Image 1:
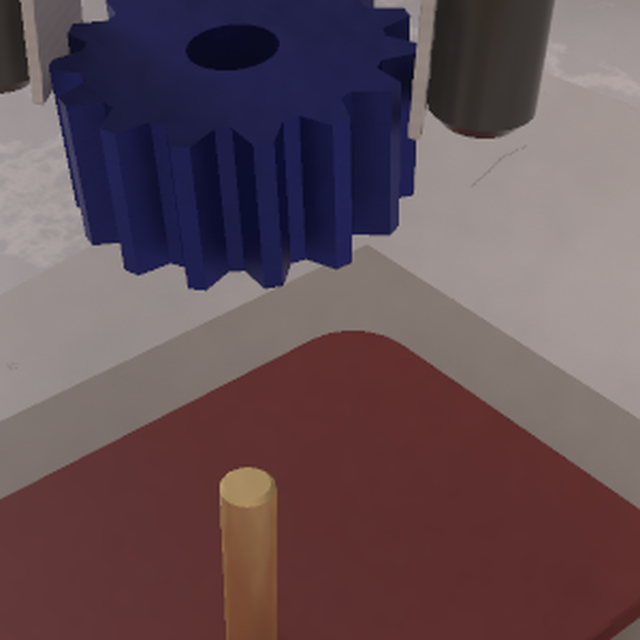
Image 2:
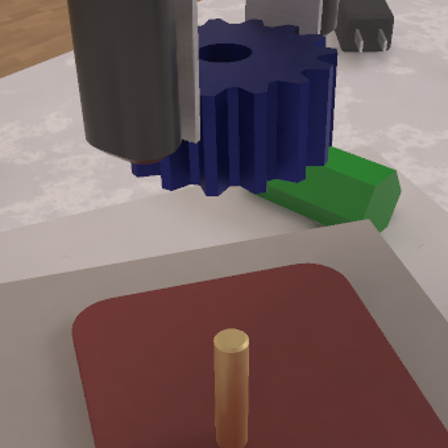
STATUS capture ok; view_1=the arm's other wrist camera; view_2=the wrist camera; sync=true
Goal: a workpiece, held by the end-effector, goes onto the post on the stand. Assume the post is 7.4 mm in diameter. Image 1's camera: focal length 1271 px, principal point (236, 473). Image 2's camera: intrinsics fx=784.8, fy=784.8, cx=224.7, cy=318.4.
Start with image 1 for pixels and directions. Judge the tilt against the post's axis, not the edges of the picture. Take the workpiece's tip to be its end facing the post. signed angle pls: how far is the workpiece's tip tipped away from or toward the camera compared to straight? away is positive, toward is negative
+2°

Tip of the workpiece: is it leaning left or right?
Right.

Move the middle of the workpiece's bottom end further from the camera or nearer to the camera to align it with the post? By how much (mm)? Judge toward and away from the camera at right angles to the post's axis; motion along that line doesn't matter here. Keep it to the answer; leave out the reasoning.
0.7 mm further

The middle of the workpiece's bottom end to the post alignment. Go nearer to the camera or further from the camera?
further
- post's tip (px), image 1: (247, 483)
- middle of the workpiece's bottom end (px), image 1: (244, 186)
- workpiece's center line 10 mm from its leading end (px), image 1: (237, 100)
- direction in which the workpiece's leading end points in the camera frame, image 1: [0.08, 0.69, 0.72]
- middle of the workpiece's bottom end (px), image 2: (226, 145)
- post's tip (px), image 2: (231, 338)
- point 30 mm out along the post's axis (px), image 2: (231, 216)
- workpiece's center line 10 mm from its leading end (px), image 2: (224, 88)
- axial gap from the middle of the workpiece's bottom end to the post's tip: 44.4 mm
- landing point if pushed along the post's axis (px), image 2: (227, 338)
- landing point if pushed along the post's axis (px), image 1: (251, 487)
